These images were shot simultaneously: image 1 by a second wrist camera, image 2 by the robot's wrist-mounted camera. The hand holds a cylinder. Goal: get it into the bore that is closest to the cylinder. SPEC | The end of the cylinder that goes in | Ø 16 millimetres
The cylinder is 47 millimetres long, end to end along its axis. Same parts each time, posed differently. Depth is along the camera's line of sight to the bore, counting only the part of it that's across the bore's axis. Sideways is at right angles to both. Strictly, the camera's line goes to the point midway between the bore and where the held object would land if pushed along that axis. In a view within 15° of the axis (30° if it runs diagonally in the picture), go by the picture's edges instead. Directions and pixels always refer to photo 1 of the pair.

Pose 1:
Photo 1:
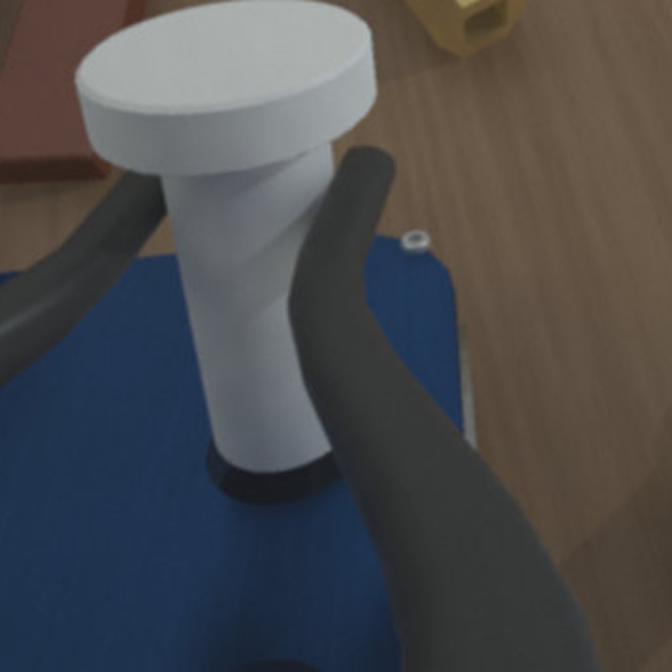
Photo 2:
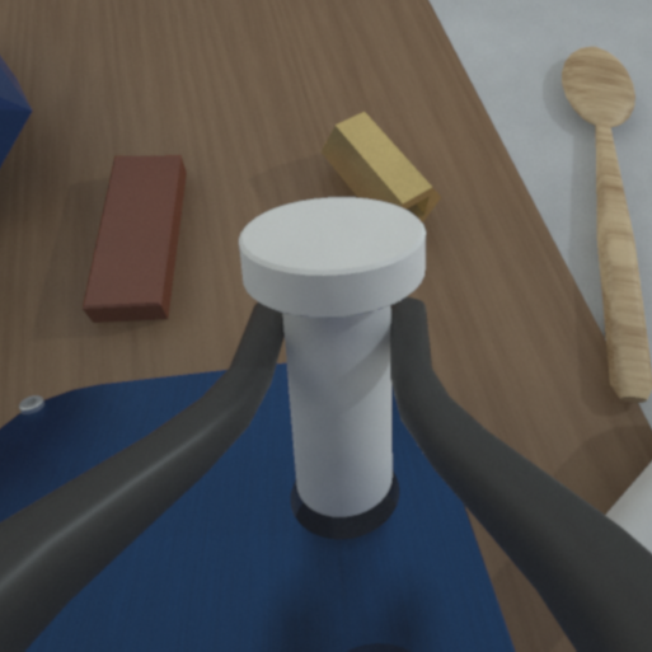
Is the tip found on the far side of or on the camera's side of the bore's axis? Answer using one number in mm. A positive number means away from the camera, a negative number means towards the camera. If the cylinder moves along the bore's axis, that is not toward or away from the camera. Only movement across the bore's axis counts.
0.0

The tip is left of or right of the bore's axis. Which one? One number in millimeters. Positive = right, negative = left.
0.0

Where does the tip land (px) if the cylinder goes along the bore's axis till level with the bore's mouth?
[293, 434]

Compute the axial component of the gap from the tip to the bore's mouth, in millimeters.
2.6 mm

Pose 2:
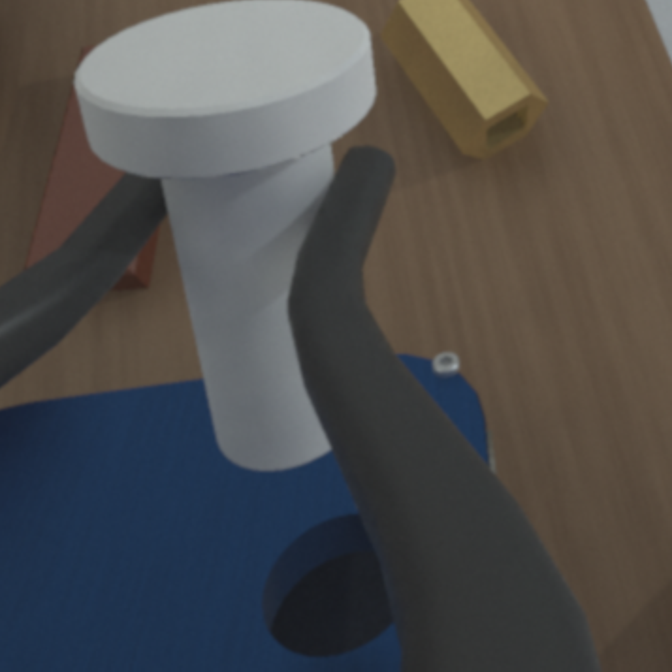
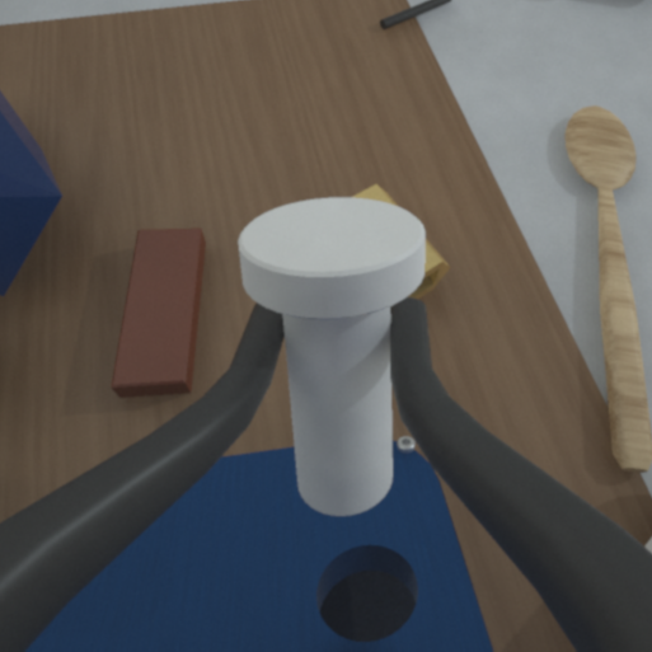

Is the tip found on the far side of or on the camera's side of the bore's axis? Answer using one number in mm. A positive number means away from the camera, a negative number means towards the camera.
2.1

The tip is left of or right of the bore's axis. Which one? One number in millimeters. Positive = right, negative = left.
-2.6

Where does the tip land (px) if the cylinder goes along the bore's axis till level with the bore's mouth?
[317, 573]

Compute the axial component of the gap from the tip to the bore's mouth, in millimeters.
25.6 mm

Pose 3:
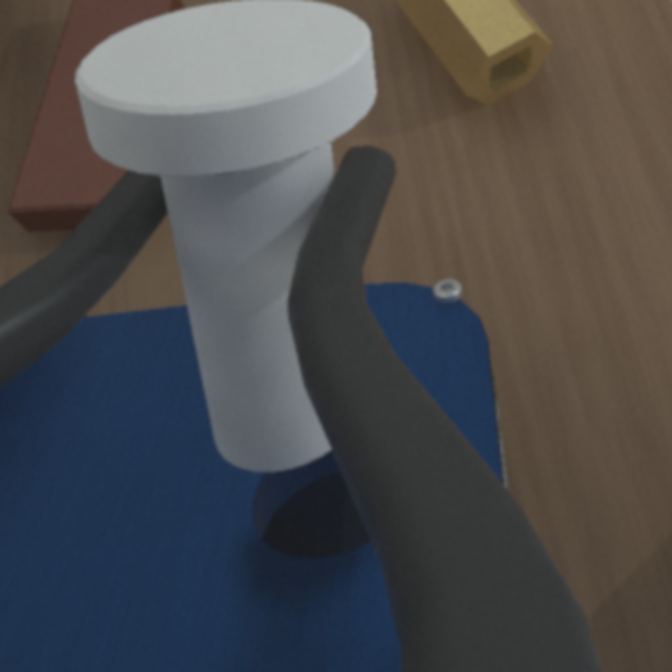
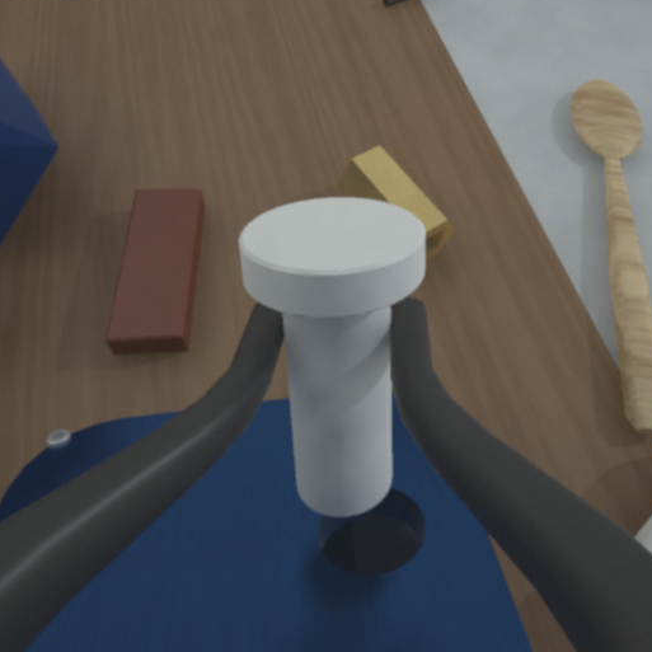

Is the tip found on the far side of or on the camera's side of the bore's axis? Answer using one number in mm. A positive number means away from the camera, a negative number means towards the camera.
2.4

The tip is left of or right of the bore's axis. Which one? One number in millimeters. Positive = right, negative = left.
-3.9

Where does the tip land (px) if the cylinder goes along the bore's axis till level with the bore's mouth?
[299, 481]

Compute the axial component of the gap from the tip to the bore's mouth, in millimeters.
9.4 mm

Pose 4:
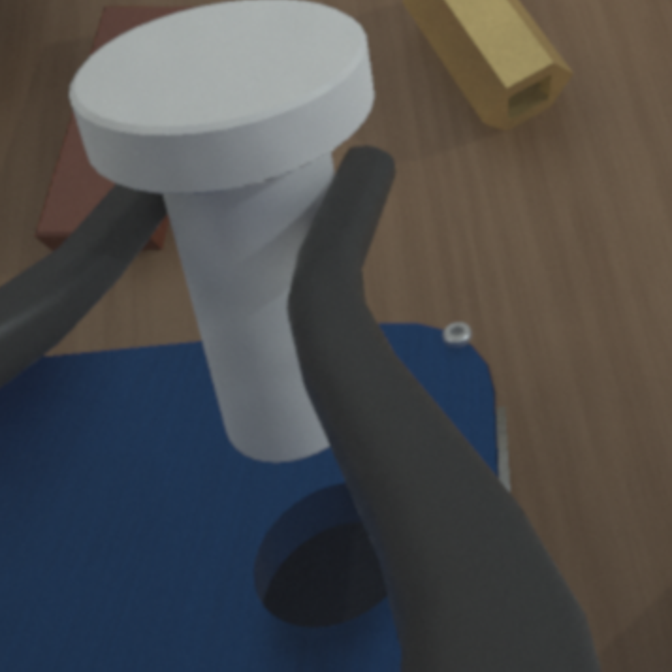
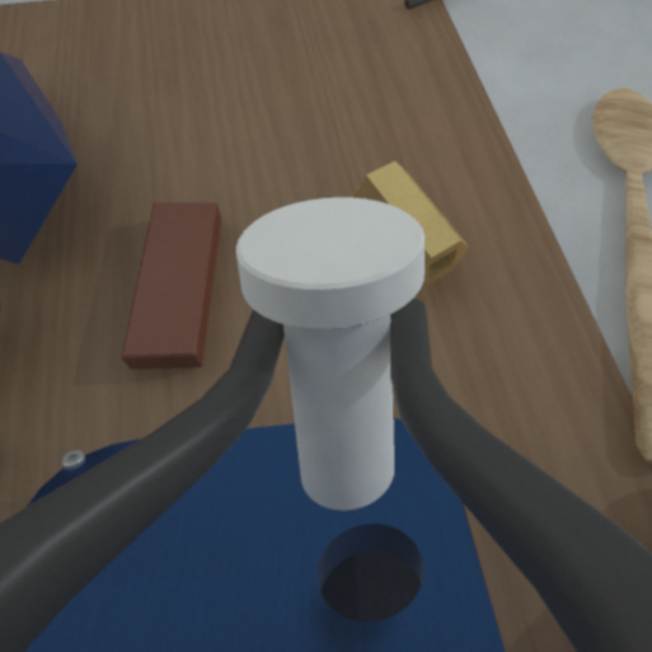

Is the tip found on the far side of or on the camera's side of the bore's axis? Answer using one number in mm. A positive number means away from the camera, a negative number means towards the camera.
6.0

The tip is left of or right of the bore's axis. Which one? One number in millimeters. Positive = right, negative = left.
-1.6

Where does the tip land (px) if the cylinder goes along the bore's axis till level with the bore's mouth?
[316, 512]

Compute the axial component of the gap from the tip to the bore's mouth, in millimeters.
17.1 mm

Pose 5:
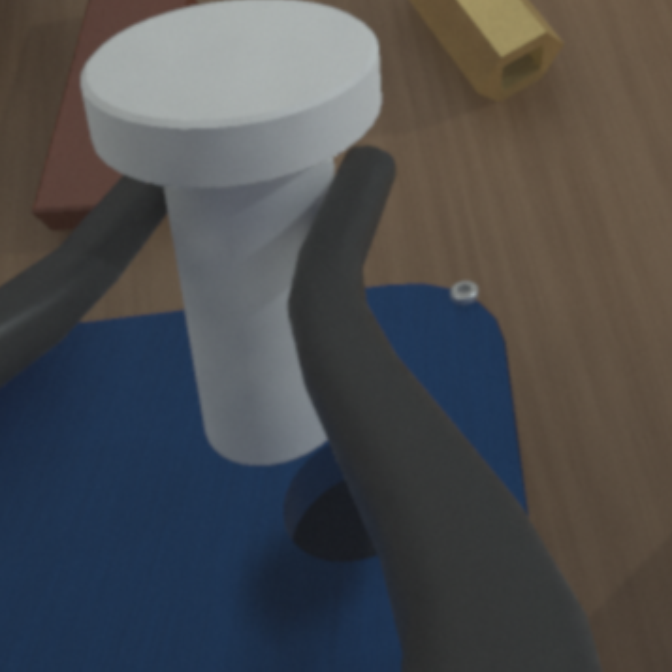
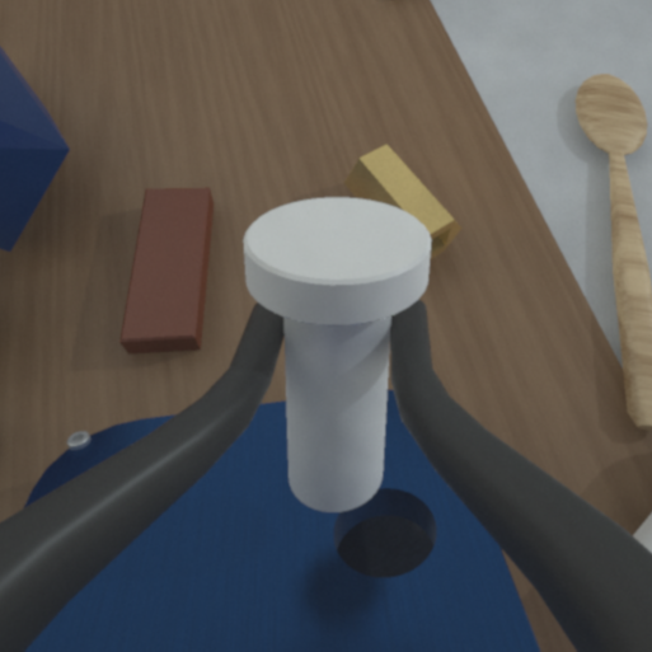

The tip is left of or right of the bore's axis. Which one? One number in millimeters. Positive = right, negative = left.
-7.8

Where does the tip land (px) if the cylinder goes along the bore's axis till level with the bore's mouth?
[294, 492]

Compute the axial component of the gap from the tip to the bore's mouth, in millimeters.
13.1 mm
